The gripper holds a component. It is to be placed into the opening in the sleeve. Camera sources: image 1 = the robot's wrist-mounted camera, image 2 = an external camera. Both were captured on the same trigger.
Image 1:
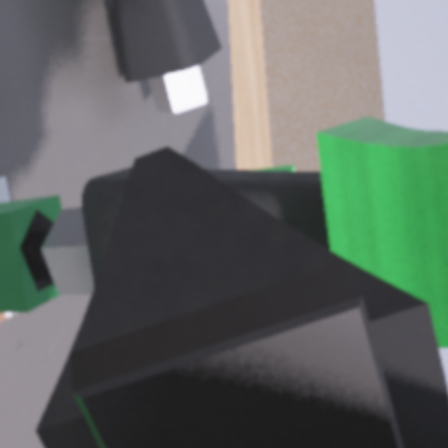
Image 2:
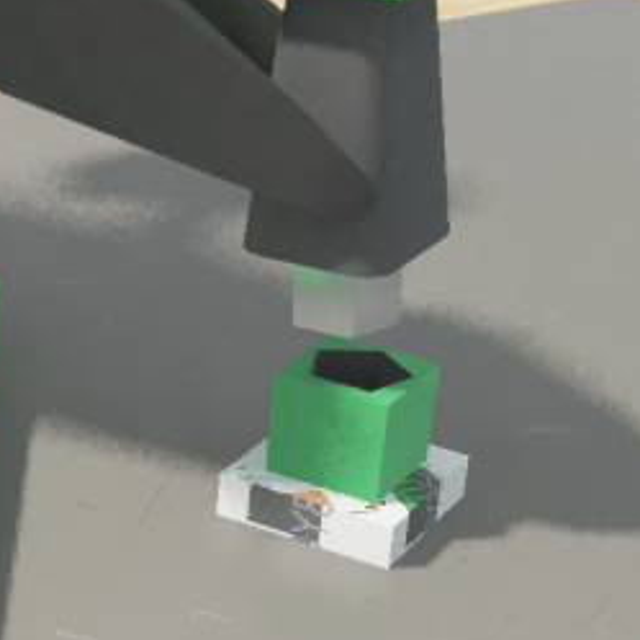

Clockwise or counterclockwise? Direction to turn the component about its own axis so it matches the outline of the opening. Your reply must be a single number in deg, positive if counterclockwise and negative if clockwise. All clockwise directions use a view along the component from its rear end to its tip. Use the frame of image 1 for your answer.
1
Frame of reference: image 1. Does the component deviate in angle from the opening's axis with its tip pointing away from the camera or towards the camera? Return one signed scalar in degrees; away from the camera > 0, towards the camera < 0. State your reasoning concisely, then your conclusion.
If it were straight, the component would be seen about 58° from end-on
It's seen about 55° from end-on
Its rear end leans 58 - 55 = 3° towards the camera, so its tip points away from the camera
So: 3
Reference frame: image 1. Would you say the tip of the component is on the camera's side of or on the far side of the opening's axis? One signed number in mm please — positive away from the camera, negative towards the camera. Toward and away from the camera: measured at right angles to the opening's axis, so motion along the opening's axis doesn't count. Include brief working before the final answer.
Image 1: tip at (66, 253), opening at (44, 251)
Image 2: tip at (342, 318), opening at (358, 368)
Let g be the gap along the axis, d the offset away from image 1's camera, and s the offset downward in image 1
s ≈ 0.8 mm
In image 1 it looks 4.6 mm out along the axis: 0.83 g + 0.55 d = 4.6
In image 2 it looks -3.6 mm across the axis (right is positive): 0.84 d - 0.54 s = -3.6
Solving: g = 8.0 mm, d = -3.8 mm
So: -3.8
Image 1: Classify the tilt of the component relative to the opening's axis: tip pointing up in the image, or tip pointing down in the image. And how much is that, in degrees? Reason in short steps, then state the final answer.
Tip at (66, 253)
50 mm back along its center line: (301, 240)
If it were straight, that would be at (304, 232)
The difference has a component of 7.5 px down in the image
At about 5.67 px/mm, that's 7.5 / 5.67 = 1.3 mm
Its rear end leans asin(1.3 / 50) = 1° that way, so its tip points up in the image
So: 1° up
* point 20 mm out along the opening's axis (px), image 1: (124, 244)
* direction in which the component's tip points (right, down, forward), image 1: [-0.80, 0.07, 0.60]
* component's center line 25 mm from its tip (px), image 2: (351, 175)
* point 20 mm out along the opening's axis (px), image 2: (371, 256)
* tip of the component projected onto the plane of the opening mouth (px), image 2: (338, 362)
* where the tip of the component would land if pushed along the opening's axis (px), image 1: (35, 255)
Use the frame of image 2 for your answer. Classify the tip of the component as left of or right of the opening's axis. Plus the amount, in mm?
3.6 mm left
